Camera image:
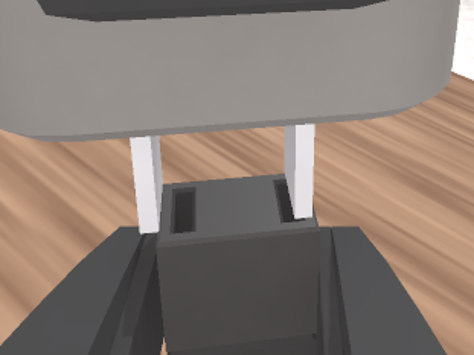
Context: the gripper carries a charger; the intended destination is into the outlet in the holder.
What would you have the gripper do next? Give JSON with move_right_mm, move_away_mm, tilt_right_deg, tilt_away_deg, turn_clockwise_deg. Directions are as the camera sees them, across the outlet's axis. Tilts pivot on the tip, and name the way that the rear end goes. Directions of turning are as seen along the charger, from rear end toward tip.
{"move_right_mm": 1.1, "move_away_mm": 15.7, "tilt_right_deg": 0, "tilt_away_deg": 0, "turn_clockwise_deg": 0}
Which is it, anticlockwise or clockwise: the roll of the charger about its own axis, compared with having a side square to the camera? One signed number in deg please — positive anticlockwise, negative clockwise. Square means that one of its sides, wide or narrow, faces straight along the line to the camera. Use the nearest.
1
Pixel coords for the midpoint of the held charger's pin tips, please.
(226, 202)
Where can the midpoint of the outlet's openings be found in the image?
(236, 204)
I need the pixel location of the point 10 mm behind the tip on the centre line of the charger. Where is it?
(222, 104)
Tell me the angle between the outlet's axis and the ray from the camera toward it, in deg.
49
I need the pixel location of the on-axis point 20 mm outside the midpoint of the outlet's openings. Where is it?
(232, 56)
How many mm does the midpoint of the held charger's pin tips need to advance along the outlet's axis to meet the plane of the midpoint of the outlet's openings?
14 mm
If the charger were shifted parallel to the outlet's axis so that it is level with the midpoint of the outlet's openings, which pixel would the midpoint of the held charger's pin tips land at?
(230, 318)
